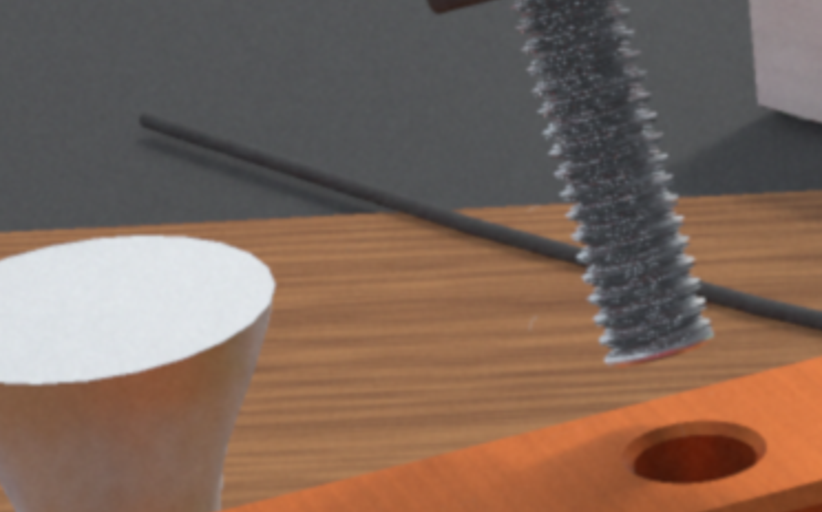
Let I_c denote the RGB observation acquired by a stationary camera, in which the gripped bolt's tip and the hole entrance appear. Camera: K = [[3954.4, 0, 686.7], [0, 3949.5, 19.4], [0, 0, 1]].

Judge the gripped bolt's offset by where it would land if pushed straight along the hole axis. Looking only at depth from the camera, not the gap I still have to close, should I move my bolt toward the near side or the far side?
Toward the near side.

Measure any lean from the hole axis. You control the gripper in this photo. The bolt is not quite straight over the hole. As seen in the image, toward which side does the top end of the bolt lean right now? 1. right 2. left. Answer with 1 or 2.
2

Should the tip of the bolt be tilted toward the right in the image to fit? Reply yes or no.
no

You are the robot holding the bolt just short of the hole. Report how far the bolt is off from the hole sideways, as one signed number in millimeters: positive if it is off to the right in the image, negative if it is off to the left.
-2.1 mm

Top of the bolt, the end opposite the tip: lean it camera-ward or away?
Camera-ward

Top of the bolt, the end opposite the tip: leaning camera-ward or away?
Away
